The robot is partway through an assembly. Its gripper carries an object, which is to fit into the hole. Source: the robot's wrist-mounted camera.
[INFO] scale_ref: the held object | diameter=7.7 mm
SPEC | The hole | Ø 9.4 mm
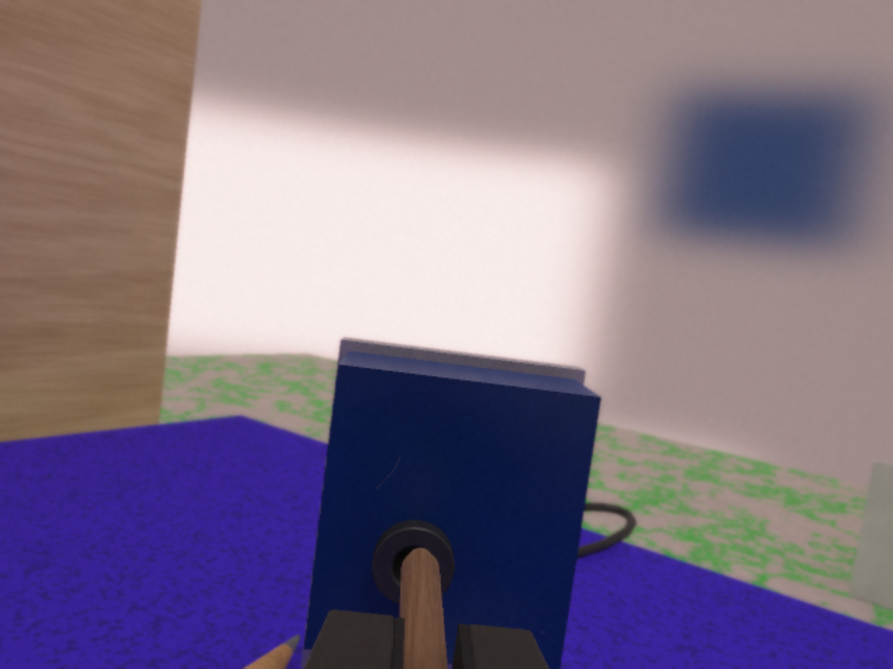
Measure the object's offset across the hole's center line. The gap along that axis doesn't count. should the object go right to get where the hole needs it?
no
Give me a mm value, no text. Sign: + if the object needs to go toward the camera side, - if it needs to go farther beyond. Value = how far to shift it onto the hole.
-5.9
